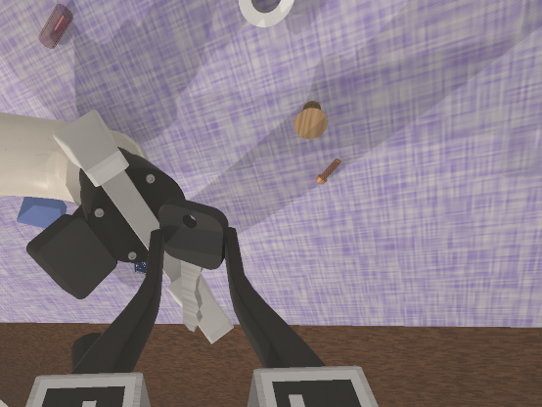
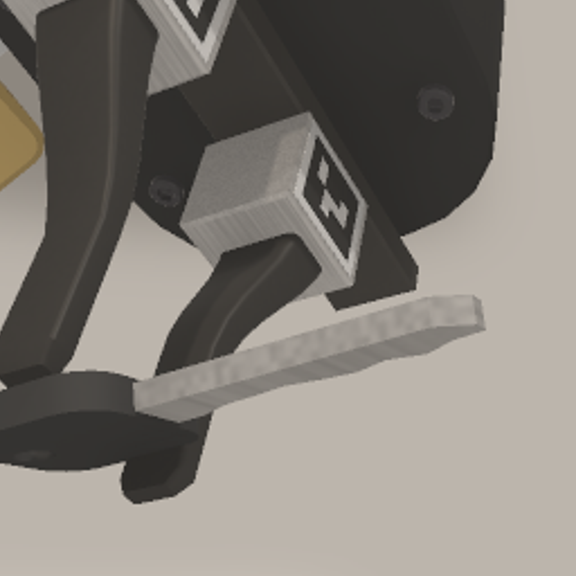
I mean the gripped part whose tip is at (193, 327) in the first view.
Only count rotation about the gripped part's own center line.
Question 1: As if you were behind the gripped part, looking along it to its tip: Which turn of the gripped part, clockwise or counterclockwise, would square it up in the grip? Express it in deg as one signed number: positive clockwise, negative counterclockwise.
-28

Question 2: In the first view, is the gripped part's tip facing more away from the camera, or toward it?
Away

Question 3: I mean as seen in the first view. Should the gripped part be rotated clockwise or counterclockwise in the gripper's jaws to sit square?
Counterclockwise

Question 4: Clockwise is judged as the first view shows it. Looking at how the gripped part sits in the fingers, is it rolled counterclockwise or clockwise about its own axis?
Clockwise

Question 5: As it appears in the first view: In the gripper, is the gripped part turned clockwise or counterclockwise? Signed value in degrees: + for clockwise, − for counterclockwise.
28
